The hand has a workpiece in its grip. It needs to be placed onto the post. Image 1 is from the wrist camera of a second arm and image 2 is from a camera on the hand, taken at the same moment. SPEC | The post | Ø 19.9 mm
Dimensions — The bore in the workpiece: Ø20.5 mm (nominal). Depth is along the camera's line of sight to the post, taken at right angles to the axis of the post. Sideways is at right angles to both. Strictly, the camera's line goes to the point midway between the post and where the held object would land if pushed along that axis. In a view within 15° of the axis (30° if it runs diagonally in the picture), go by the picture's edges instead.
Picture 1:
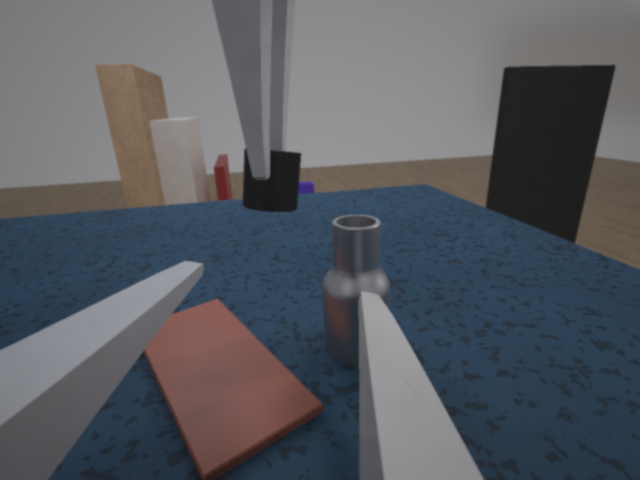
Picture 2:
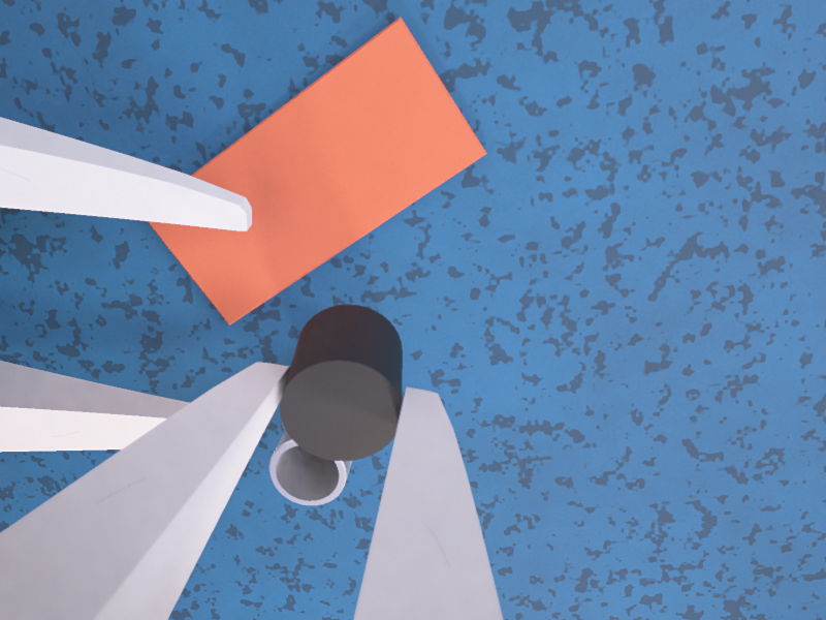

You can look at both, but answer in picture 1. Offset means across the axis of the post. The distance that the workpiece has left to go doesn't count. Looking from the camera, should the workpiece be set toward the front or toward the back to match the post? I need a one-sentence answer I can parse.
It should be set toward the front.

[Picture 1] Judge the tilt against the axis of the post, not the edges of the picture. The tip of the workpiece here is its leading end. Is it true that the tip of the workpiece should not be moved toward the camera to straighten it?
Yes

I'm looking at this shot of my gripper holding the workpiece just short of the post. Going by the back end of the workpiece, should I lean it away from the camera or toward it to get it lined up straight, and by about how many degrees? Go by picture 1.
Toward the camera, 6°

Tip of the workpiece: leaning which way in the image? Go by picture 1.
Left

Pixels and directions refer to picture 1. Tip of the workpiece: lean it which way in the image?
Right

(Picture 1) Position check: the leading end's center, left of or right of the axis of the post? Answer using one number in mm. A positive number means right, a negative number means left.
-36.0
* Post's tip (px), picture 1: (356, 221)
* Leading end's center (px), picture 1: (270, 207)
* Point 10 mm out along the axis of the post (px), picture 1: (356, 197)
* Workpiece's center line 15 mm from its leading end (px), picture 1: (272, 172)
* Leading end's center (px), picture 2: (350, 350)
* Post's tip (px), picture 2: (307, 473)
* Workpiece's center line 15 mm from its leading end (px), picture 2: (344, 387)
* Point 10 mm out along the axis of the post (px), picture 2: (297, 497)
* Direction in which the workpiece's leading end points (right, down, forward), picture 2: [-0.02, -0.45, 0.89]
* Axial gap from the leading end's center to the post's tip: 4.2 mm
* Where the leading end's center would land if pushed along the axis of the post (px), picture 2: (353, 343)
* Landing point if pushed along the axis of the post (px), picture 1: (270, 216)
